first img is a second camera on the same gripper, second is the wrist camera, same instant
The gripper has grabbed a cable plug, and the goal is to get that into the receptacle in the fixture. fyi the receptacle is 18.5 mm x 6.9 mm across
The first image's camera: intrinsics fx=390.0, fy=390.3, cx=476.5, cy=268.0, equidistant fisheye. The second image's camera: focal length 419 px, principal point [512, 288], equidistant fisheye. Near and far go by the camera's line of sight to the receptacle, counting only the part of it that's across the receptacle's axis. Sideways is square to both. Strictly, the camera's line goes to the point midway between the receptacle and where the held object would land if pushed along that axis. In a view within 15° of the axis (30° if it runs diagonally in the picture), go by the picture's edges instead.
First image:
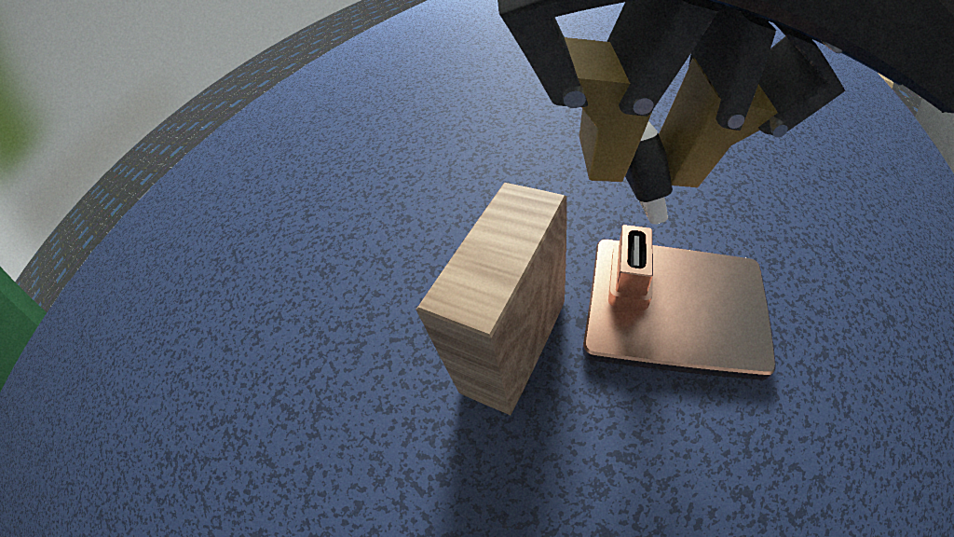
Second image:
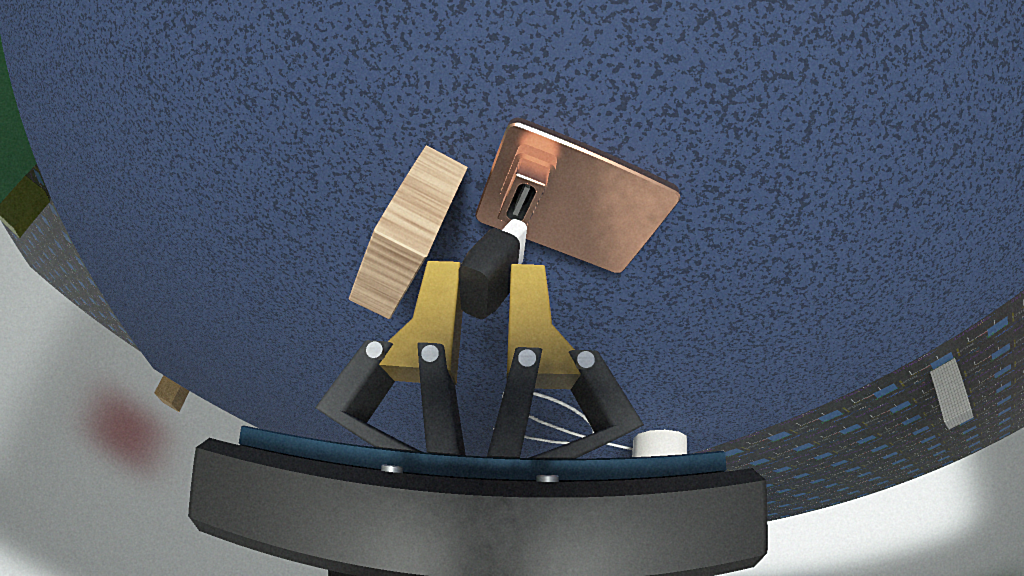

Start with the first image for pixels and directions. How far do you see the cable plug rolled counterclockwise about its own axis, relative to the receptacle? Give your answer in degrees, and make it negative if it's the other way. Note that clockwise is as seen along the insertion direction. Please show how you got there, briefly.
Across its tip, its midline runs from [643, 210] to [660, 204]
Matched to the receptacle, that would run from [643, 208] to [661, 206]
So it's rolled about 16° counterclockwise
Final answer: 16
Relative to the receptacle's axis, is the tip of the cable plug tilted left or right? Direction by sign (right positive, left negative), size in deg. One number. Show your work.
Tip at [652, 207]
20 mm back along its center line: [640, 153]
If it were straight, that would be at [661, 155]
The difference has a component of 21.4 px left
At about 3.4 px/mm, that's 21.4 / 3.4 = 6.3 mm
Its back end leans asin(6.3 / 20) = 18° that way, so its tip points right
Final answer: 18
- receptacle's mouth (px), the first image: [637, 248]
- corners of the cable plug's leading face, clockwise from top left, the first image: [635, 195], [652, 190], [670, 220], [651, 226]
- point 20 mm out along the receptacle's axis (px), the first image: [645, 206]
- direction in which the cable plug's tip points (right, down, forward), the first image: [0.42, 0.68, 0.59]
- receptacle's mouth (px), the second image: [520, 203]
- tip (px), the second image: [516, 242]
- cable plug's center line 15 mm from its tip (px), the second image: [495, 266]
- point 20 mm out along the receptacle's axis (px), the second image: [510, 240]
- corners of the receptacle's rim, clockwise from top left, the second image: [519, 181], [538, 188], [521, 223], [504, 217]
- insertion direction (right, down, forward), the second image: [0.18, -0.76, 0.63]
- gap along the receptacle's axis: 19.9 mm
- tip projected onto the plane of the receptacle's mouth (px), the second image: [526, 205]
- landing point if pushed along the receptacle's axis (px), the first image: [643, 249]
